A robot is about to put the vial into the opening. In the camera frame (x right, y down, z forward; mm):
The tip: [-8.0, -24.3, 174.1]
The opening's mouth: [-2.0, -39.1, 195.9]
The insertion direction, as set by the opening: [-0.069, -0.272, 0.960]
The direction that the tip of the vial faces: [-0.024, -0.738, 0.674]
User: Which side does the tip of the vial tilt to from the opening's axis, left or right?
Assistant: right

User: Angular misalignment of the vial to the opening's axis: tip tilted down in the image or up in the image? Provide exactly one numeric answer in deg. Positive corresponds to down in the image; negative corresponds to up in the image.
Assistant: -32

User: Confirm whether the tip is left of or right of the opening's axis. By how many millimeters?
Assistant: 8 mm left

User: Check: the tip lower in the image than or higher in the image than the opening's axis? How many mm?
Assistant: 8 mm lower
